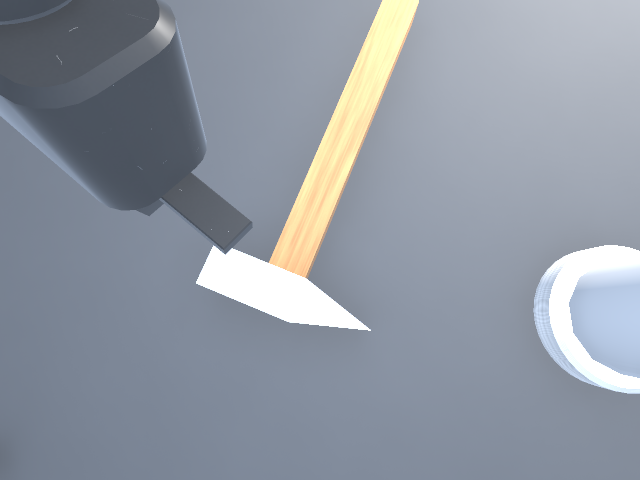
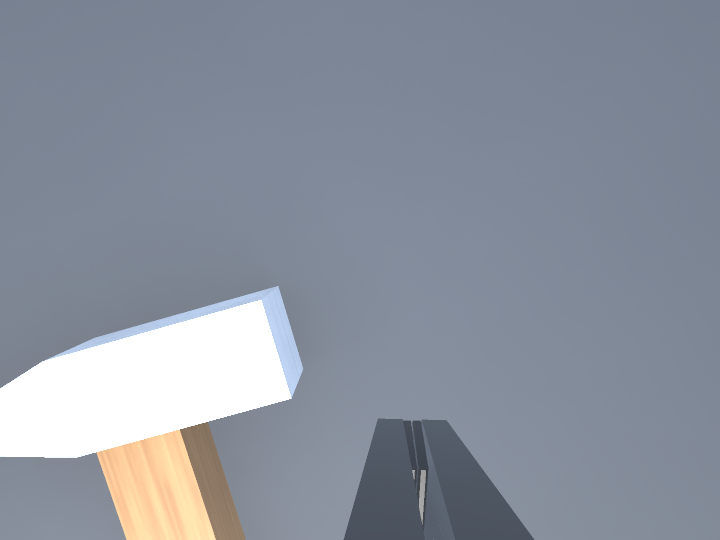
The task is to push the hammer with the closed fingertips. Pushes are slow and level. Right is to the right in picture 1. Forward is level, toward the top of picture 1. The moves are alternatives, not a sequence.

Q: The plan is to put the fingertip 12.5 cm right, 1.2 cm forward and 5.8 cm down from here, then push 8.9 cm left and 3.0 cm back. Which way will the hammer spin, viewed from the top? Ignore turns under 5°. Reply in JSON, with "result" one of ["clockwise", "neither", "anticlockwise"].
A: {"result": "anticlockwise"}

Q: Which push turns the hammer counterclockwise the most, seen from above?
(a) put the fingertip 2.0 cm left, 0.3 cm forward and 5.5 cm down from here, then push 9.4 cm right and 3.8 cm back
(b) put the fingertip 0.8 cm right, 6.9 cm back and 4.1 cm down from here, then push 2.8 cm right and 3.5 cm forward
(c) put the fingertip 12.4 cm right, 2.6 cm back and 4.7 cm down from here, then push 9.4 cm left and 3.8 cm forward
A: (c)

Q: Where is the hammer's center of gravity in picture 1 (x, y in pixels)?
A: (283, 269)
